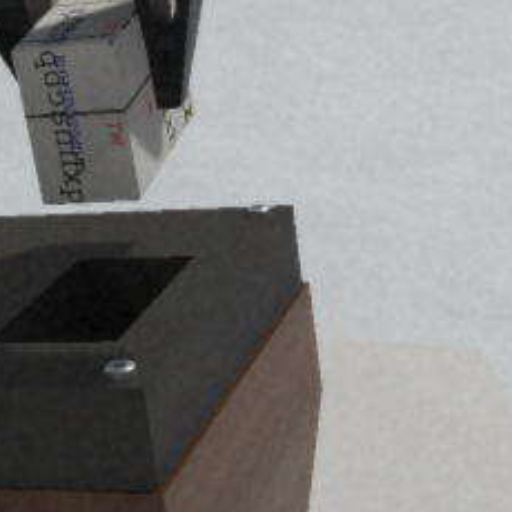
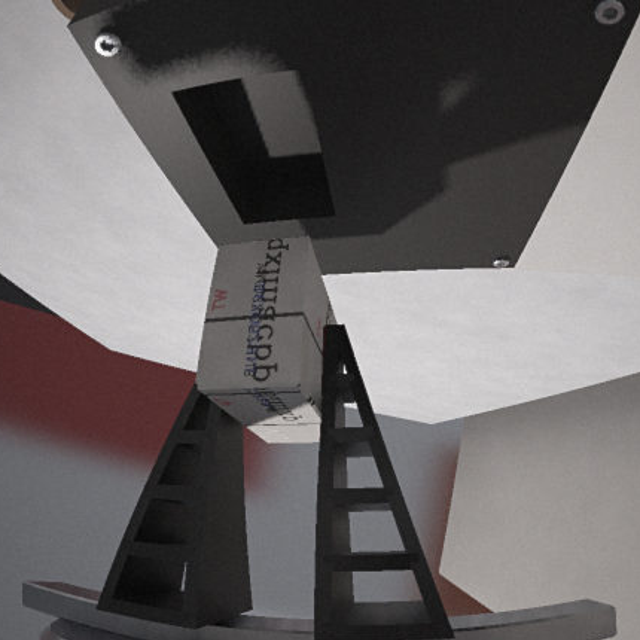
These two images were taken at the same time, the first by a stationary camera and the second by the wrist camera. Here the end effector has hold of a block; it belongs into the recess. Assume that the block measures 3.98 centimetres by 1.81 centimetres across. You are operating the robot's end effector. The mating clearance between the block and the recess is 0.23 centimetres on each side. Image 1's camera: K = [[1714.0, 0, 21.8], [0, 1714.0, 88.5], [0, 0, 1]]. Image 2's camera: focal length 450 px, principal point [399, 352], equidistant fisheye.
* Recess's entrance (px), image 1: [96, 297]
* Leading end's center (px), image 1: [122, 158]
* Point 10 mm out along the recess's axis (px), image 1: [88, 241]
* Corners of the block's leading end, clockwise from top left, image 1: [107, 121], [192, 116], [139, 200], [46, 205]
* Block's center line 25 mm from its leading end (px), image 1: [98, 30]
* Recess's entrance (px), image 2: [265, 161]
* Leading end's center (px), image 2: [287, 293]
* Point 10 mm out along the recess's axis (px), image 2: [260, 202]
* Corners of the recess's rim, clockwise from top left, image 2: [170, 91], [303, 69], [336, 216], [243, 224]
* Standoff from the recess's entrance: 19 mm
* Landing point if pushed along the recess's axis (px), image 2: [291, 222]
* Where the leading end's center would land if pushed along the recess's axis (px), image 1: [136, 255]

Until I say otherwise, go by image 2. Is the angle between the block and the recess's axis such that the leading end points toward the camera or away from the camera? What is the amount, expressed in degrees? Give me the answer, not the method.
Away, 8.2 degrees

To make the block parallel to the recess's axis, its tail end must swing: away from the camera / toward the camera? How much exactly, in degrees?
Away, 8.2 degrees

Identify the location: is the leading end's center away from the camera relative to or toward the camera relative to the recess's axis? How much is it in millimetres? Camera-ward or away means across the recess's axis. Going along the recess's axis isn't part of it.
Away, 23 mm

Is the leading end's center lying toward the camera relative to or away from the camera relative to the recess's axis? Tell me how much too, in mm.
Away, 23 mm

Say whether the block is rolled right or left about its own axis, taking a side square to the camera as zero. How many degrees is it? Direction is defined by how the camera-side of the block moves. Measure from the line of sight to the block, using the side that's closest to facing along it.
Left, 17.0 degrees

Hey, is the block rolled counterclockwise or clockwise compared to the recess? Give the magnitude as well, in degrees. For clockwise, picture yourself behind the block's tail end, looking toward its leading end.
Counterclockwise, 1.6 degrees

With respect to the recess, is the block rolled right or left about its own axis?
Left

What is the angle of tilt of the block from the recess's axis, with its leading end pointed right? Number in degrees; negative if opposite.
+2.8

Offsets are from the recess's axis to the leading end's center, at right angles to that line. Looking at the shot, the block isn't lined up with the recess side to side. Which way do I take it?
Left

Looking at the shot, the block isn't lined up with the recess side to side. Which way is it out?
Right

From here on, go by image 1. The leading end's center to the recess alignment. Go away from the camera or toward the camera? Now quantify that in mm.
Toward, 22 mm

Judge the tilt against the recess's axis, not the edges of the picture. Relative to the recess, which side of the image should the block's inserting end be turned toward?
Left

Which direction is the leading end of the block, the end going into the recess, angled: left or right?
right
